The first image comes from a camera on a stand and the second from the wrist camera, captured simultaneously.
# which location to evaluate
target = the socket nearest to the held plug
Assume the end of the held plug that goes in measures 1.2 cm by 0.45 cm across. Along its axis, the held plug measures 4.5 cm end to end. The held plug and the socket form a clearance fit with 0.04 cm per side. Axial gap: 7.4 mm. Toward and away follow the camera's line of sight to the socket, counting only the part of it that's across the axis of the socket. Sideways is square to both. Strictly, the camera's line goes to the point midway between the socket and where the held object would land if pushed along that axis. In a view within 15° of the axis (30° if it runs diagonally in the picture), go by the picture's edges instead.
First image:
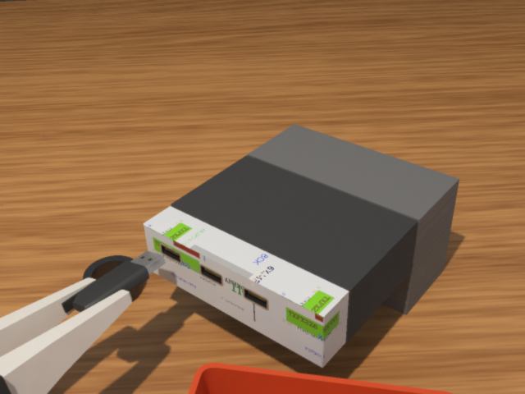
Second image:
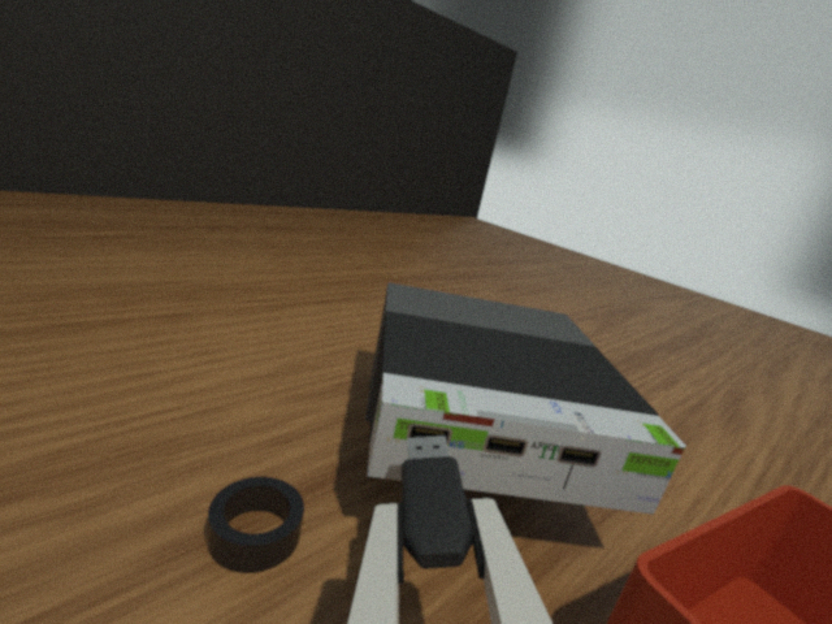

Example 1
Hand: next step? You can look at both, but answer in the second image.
Roll the held plug 13 degrees clockwise, as seen from its rear end. Move the held plug 1.2 mm to the right and 2.4 mm away from the viewer. Then push it straight in.
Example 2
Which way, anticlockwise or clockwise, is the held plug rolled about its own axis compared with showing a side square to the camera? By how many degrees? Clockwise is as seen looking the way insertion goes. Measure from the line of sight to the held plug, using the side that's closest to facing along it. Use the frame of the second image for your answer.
Clockwise, 4 degrees
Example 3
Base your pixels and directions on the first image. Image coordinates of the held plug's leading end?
(156, 256)
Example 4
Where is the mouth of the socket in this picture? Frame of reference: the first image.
(170, 253)
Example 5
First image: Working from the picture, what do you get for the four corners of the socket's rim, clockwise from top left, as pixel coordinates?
(160, 244), (179, 254), (180, 262), (162, 252)
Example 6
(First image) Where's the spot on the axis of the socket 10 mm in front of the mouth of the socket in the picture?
(155, 264)
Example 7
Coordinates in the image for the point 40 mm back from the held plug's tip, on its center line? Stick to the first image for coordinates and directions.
(89, 301)
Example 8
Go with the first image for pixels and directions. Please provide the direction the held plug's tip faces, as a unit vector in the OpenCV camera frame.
[0.61, -0.43, 0.66]
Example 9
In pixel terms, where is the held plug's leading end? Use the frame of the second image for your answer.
(426, 442)
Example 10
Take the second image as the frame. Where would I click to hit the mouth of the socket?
(429, 434)
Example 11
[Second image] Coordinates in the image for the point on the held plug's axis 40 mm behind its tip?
(438, 542)
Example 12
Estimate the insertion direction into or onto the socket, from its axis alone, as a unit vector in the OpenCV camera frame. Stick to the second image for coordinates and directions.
[-0.04, -0.35, 0.93]
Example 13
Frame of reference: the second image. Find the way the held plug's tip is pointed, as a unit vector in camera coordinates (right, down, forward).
[-0.05, -0.32, 0.94]
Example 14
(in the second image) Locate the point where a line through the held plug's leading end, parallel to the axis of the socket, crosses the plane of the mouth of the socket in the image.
(425, 429)
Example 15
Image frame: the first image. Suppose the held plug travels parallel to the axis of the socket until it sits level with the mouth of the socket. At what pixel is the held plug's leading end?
(167, 248)
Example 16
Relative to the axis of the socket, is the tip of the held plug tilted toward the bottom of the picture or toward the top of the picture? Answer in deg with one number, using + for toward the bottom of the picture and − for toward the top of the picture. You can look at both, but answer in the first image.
1
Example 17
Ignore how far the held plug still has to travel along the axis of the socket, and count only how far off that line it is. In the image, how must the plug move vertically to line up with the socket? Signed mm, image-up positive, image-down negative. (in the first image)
-2.7 mm
